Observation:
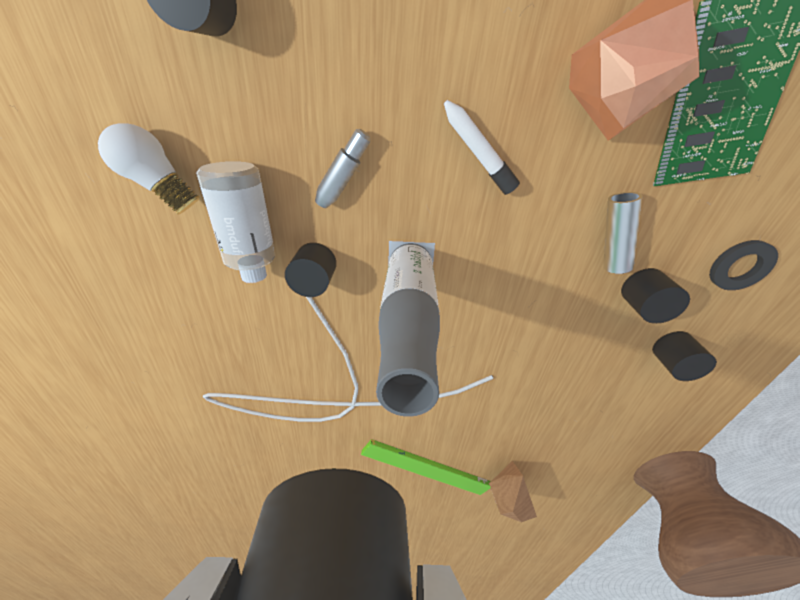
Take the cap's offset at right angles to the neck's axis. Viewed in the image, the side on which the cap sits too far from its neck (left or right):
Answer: Left

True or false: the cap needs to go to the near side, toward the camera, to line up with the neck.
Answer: False

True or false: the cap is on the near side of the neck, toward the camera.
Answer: True

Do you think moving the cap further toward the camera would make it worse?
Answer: Yes

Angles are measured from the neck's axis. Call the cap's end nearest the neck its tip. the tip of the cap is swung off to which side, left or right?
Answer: left

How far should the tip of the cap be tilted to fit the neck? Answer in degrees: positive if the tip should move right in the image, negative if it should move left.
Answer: +6°

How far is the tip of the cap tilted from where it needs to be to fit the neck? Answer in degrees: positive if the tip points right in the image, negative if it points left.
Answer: -6°
